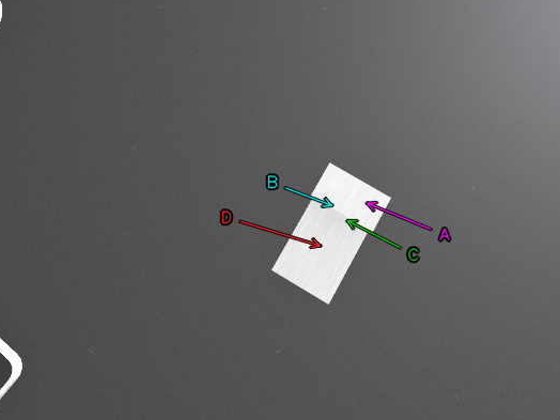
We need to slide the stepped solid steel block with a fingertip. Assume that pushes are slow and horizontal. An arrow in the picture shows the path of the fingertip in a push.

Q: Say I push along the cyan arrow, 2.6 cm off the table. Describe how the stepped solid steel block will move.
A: It slides, and turns clockwise by about 20° (seen from above).
